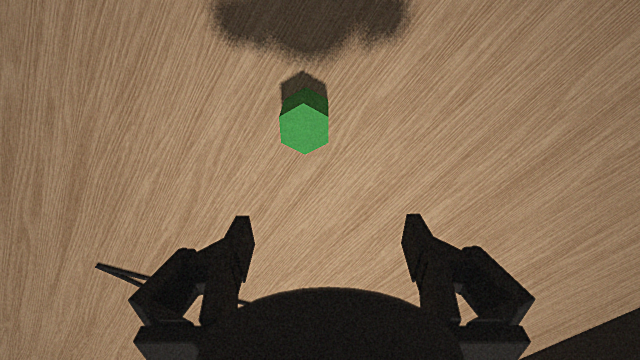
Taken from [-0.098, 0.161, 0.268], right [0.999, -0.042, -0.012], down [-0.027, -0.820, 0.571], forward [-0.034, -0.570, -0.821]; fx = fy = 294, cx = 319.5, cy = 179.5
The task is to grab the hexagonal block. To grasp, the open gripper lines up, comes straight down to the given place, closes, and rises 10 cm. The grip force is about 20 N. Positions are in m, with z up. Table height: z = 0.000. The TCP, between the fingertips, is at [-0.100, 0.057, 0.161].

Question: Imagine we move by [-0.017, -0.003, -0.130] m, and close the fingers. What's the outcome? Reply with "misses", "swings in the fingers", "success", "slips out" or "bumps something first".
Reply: success
